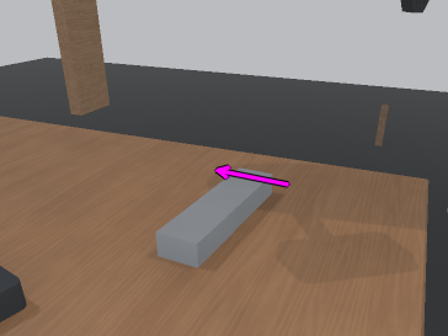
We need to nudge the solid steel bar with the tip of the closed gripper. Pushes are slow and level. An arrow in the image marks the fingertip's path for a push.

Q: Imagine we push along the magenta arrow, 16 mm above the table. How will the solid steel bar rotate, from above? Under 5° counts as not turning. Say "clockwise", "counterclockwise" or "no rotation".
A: counterclockwise
